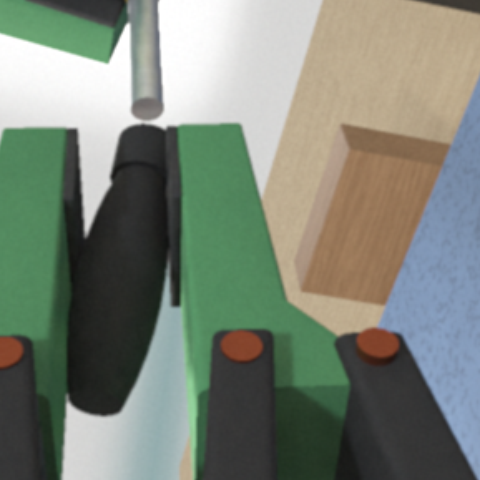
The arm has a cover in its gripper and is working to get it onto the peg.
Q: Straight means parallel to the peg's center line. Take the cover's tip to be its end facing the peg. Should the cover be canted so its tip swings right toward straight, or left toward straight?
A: Left
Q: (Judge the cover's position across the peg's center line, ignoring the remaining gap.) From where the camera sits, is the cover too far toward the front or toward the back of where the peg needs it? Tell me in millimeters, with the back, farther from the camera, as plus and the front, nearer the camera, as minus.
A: +2 mm
